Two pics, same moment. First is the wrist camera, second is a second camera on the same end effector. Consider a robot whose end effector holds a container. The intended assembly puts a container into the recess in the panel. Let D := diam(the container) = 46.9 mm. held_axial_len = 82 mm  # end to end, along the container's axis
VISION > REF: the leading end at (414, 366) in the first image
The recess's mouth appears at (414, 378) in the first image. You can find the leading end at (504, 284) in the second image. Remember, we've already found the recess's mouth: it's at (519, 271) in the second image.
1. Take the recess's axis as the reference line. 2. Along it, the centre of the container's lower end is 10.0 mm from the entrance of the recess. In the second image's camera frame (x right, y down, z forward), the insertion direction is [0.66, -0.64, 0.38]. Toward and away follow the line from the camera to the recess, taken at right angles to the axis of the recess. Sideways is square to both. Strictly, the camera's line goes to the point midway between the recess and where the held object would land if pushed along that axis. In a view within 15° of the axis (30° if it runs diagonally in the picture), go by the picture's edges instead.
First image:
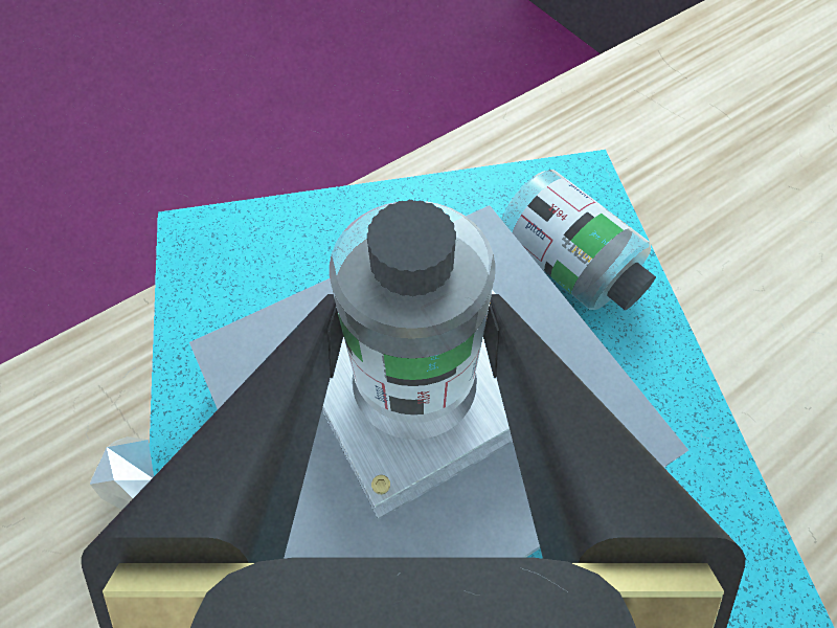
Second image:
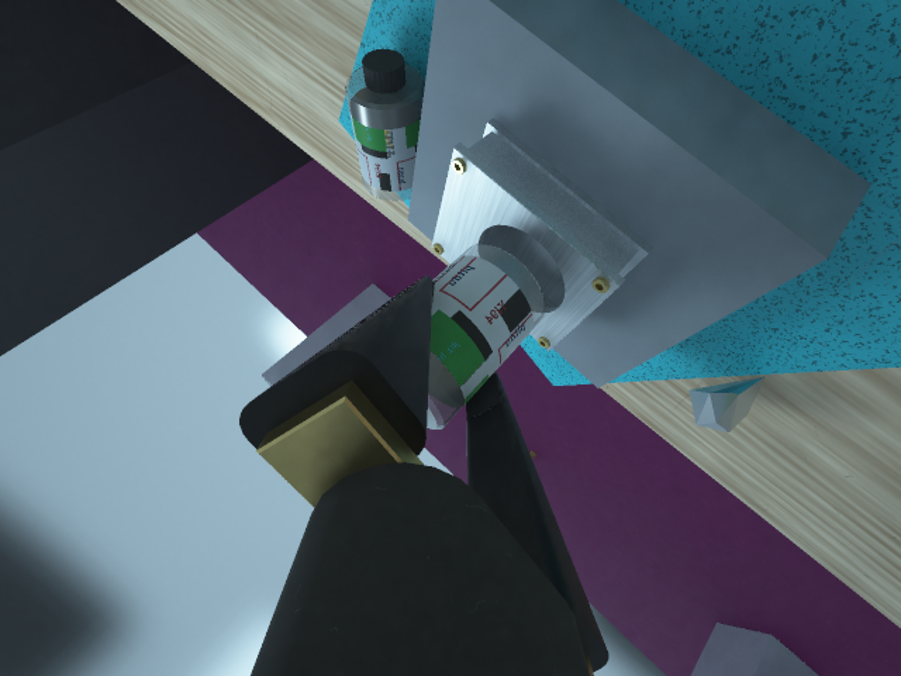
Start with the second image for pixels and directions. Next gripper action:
It's lined up and straight, so guide it straight in.
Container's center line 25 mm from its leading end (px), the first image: (413, 336)
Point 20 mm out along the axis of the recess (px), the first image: (414, 357)
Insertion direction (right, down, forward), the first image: [0.00, 0.49, 0.87]
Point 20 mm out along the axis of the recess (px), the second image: (492, 297)
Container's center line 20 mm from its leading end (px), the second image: (477, 311)
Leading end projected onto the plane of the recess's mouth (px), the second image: (517, 271)
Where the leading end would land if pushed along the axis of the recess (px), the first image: (414, 376)
